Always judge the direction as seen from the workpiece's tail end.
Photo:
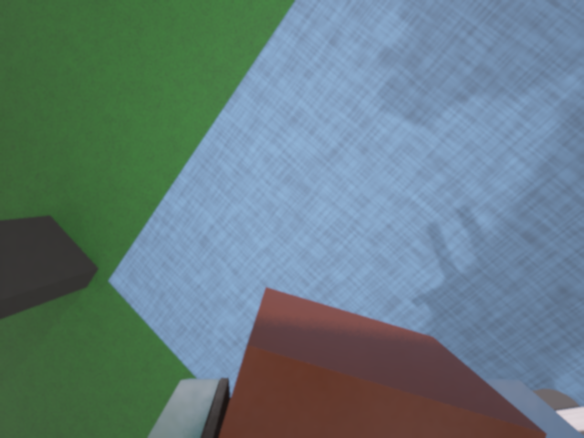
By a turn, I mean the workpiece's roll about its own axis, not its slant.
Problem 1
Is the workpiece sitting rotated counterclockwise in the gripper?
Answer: no
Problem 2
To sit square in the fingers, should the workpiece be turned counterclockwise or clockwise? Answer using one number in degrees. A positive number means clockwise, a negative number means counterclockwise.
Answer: -17
